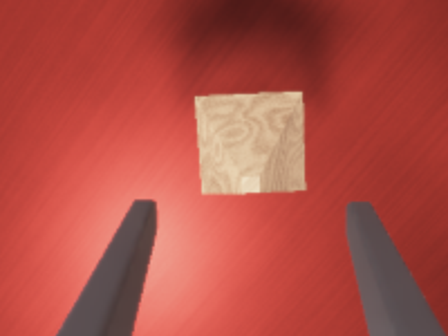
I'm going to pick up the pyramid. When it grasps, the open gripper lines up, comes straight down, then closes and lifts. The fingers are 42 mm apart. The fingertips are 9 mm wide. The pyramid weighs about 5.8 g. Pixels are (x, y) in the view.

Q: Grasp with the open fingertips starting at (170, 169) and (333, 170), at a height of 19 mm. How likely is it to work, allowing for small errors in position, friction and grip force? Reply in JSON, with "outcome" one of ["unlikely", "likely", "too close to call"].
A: {"outcome": "likely"}
